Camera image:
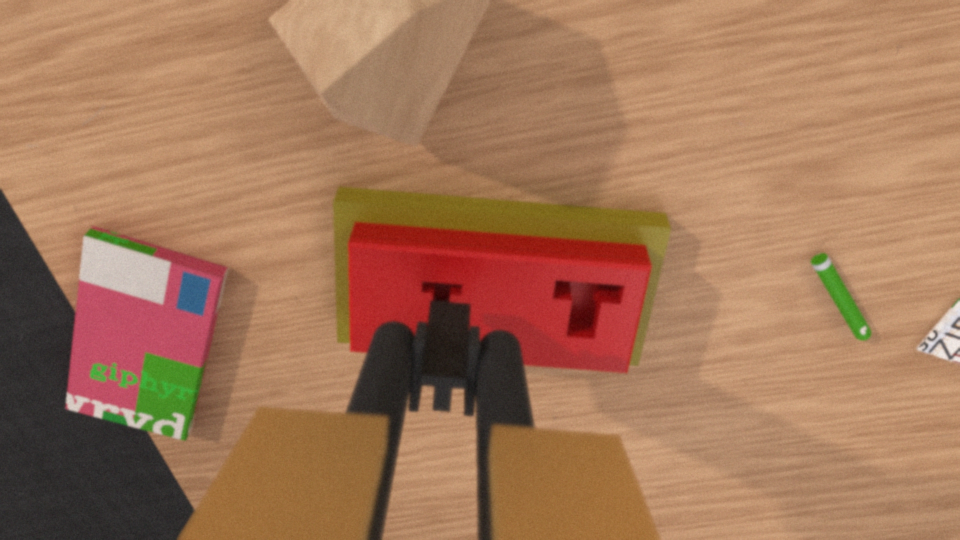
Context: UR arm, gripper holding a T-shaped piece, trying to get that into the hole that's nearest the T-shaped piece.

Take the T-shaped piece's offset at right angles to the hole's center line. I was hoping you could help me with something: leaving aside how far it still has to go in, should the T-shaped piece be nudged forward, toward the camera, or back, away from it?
back
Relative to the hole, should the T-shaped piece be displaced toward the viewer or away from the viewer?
Away from the viewer
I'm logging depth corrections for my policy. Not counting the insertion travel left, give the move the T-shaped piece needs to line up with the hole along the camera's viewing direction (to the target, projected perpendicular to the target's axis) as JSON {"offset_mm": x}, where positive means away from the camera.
{"offset_mm": 2}
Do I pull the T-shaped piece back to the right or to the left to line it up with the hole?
left
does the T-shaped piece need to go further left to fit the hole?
yes
